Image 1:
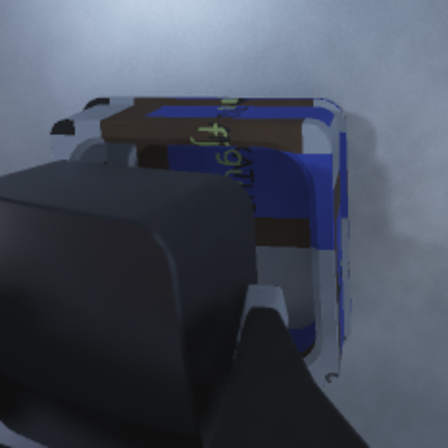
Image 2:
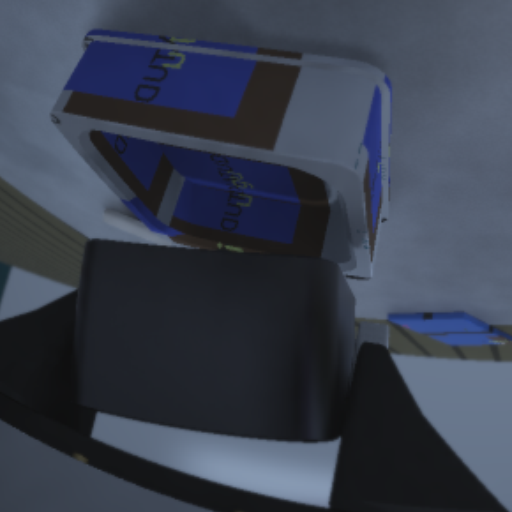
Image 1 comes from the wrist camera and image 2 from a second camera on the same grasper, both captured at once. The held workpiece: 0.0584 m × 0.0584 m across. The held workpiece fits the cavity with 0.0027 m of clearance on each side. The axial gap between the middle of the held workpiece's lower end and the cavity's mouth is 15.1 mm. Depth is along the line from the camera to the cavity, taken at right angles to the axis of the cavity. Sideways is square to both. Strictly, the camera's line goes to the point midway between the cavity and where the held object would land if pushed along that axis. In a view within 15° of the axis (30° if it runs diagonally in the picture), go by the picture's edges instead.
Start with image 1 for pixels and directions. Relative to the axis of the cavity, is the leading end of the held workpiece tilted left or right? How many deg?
right, 10°

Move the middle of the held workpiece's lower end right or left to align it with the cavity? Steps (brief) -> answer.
Leading end at (147, 285), cavity at (190, 265)
Gap along the axis ≈ 15.1 mm
Pushed straight in, it lands at (168, 258)
Its miss has a component of 21.5 px left
Scale that way ≈ 3.85 px/mm
Offset = 21.5 / 3.85 = 5.6 mm
So: right
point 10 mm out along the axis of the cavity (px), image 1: (177, 283)
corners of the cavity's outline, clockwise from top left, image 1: (68, 143), (305, 150), (317, 369), (107, 347)
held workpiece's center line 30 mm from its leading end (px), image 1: (72, 340)
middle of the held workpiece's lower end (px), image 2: (233, 277)
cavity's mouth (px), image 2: (225, 215)
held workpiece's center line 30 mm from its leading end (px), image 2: (228, 398)
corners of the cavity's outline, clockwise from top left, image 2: (71, 128), (331, 177), (352, 273), (166, 236)
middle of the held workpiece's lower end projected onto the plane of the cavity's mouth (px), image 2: (247, 221)
